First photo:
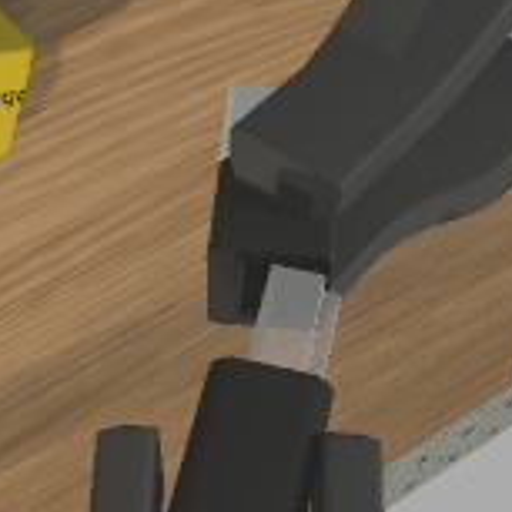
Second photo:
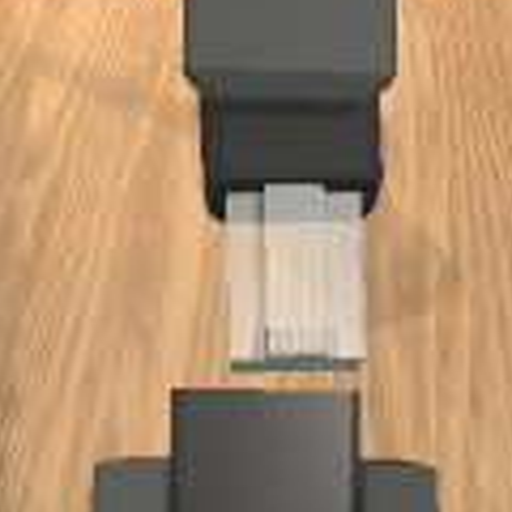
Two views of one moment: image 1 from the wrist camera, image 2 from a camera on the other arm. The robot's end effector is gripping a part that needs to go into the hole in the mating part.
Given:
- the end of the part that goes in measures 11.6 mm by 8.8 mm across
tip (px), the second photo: (296, 365)
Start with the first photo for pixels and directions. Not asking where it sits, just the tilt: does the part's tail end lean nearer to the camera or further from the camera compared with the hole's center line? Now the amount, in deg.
2° further
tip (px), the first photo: (296, 295)
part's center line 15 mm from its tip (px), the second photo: (292, 201)
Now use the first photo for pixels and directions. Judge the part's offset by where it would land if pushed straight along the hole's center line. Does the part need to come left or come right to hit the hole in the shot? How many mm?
Left, 3.8 mm
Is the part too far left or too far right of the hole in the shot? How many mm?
Right, 3.8 mm
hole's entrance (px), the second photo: (266, 390)
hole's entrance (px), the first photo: (267, 292)
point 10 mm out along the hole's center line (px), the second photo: (267, 280)
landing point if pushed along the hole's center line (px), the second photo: (296, 390)
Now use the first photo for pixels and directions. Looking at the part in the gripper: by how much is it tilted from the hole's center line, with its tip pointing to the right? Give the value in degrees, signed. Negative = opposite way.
+8
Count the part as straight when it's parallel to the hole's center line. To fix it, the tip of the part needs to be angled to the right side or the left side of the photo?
It needs to be angled to the left side.
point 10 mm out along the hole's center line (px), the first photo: (261, 356)
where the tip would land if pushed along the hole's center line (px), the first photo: (297, 282)
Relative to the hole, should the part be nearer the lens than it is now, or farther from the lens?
Farther
